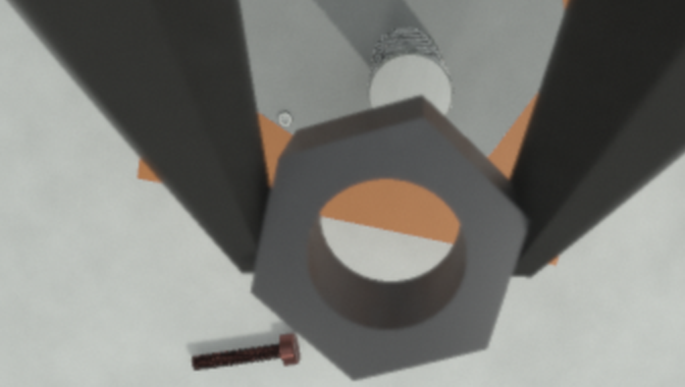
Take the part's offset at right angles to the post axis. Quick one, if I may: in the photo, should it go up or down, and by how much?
Up, 5.3 mm

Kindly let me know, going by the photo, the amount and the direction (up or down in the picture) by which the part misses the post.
Down, 5.3 mm

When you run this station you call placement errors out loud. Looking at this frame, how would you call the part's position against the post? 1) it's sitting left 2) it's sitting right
1
